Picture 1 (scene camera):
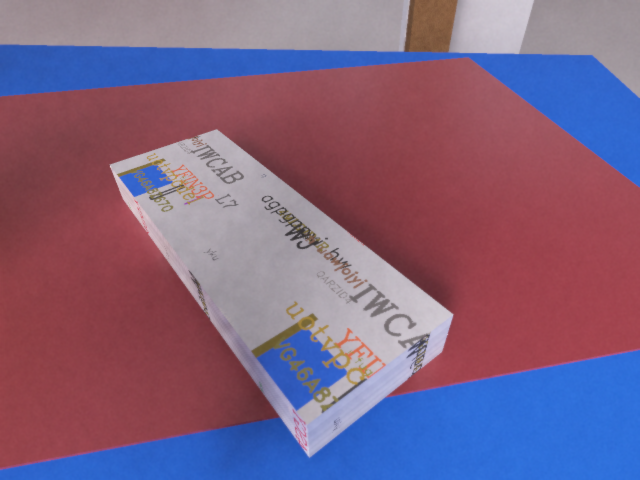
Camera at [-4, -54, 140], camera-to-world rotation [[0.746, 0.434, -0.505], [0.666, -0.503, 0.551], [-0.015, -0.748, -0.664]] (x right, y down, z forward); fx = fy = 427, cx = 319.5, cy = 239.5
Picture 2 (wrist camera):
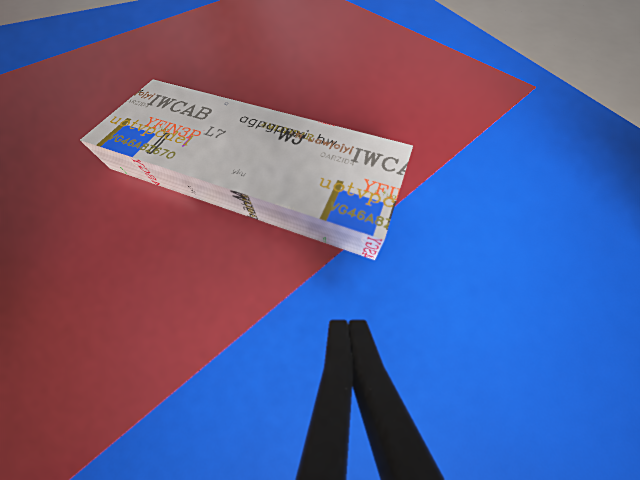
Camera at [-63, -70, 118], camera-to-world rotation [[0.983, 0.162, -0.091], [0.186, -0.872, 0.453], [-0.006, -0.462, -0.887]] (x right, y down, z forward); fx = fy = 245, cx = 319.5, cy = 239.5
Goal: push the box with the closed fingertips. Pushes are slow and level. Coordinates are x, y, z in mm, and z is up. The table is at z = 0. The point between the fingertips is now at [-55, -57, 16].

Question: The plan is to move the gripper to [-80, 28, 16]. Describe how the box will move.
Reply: It slides, and turns counterclockwise by about 20° (seen from above).
